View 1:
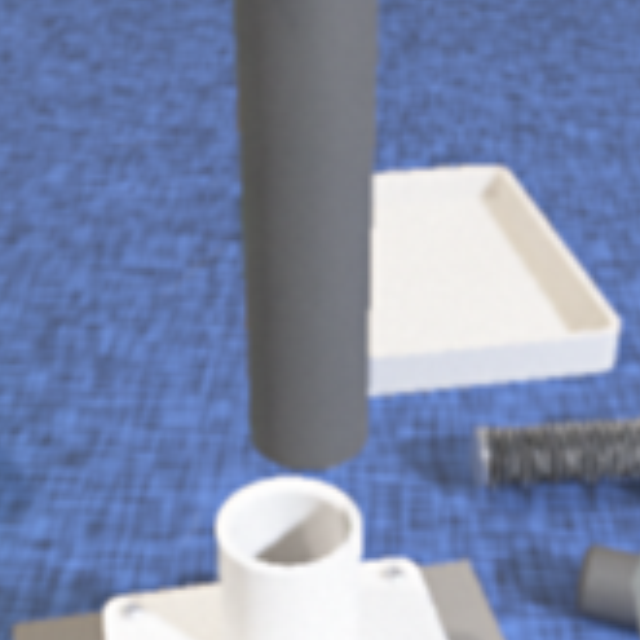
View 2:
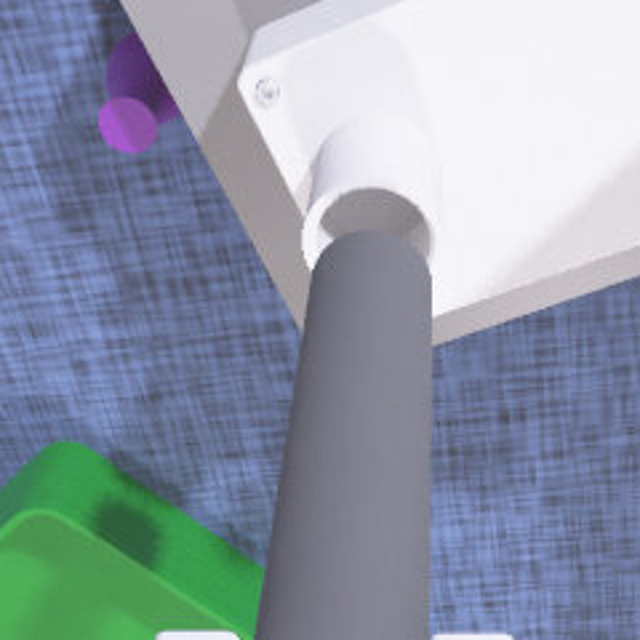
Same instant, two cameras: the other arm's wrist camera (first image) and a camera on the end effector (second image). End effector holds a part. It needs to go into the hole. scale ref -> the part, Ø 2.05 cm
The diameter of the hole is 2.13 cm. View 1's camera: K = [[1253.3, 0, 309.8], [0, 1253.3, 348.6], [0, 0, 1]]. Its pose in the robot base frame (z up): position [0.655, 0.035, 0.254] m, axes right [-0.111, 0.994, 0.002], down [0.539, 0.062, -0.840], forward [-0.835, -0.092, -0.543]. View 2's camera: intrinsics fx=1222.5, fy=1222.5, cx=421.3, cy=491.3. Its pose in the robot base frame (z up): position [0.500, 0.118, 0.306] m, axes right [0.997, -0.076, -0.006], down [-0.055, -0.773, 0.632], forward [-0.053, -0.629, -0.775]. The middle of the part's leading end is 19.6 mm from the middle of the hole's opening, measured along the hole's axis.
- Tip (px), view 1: [309, 442]
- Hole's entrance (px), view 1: [289, 524]
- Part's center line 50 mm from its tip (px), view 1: [307, 177]
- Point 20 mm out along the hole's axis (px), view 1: [288, 436]
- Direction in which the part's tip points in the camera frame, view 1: [0.01, 0.84, 0.54]
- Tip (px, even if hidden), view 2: [372, 278]
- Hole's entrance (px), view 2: [373, 244]
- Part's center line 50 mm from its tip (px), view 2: [357, 461]
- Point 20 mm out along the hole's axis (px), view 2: [368, 299]
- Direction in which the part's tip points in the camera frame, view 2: [0.01, -0.64, 0.77]
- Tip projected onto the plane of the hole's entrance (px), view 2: [376, 225]
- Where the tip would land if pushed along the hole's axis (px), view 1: [308, 529]
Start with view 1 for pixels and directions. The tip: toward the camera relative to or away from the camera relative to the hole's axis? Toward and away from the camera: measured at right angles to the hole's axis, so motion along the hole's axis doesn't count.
Toward
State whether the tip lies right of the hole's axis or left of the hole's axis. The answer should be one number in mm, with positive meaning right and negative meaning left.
3.6
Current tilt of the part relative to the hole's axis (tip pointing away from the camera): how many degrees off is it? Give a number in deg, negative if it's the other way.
0
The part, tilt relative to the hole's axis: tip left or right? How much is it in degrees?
0 degrees
